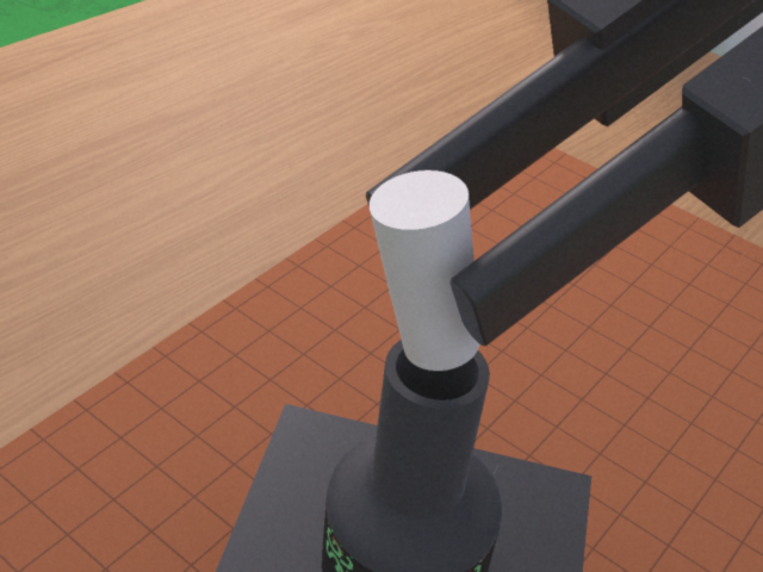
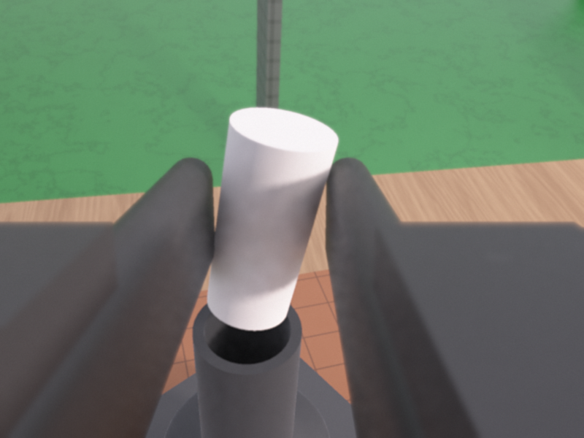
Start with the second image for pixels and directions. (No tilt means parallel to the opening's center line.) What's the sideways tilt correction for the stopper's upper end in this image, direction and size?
Left, 10°

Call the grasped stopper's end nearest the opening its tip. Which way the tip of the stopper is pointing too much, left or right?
It points too much to the left.

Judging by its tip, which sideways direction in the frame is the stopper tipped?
Left

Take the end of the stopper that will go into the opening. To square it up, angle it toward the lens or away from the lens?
Away from the lens

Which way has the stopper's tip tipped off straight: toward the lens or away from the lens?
Toward the lens, by 10°.

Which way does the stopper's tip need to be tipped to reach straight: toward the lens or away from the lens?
Away from the lens, by 10°.
